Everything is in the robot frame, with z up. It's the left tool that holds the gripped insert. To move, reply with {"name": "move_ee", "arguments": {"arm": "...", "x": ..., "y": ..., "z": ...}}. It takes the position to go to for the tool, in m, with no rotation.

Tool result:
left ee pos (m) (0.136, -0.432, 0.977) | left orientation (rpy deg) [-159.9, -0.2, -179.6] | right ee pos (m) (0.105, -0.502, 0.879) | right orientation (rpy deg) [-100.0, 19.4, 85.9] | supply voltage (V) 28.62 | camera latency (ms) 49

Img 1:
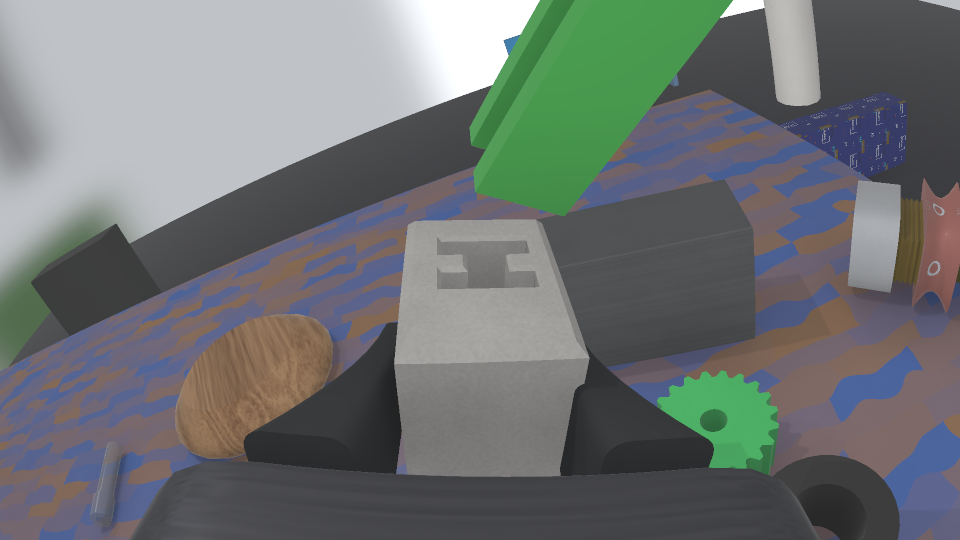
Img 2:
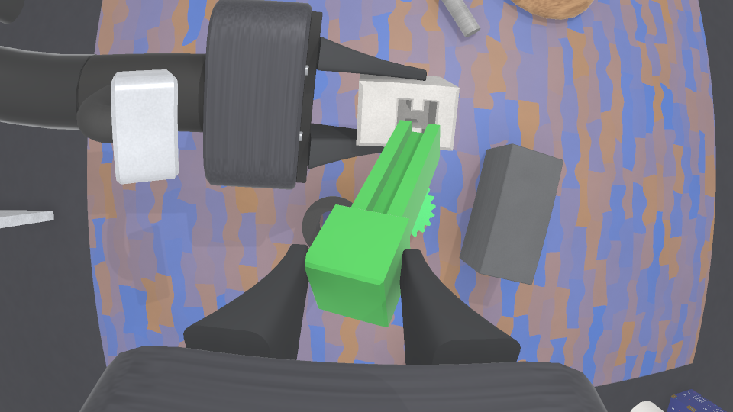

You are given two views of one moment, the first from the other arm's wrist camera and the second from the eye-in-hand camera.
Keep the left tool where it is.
{"name": "move_ee", "arguments": {"arm": "left", "x": 0.136, "y": -0.432, "z": 0.977}}
